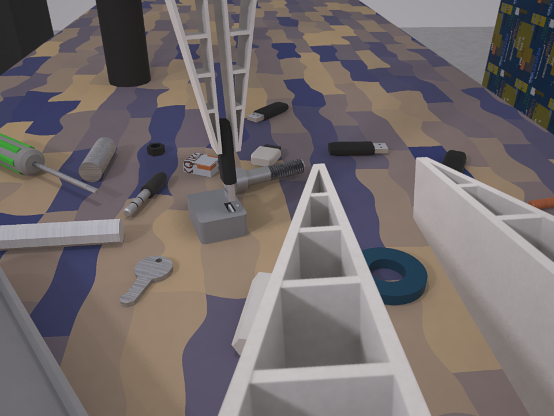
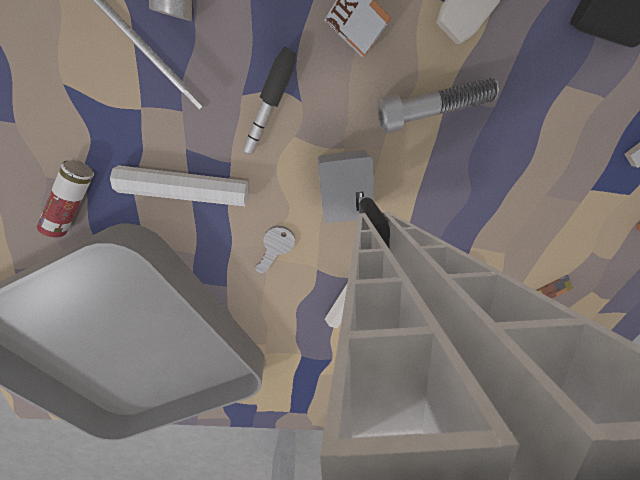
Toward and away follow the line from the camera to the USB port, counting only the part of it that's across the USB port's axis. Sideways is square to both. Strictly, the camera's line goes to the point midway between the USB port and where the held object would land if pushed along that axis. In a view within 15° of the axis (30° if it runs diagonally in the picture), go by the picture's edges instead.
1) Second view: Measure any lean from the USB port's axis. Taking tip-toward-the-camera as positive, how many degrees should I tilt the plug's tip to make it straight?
8.1 degrees
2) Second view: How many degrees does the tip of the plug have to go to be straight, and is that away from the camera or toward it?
8.1°, toward the camera
